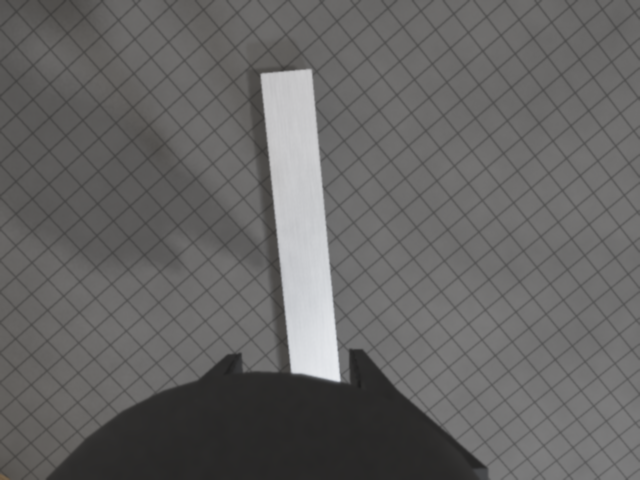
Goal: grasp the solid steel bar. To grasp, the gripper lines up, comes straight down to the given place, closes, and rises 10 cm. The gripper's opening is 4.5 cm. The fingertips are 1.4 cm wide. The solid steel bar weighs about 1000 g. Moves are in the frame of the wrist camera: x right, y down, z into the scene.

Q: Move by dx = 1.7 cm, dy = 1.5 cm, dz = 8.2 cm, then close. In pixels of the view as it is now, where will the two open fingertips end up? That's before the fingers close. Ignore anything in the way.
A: (296, 348) and (365, 345)

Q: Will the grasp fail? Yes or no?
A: Yes
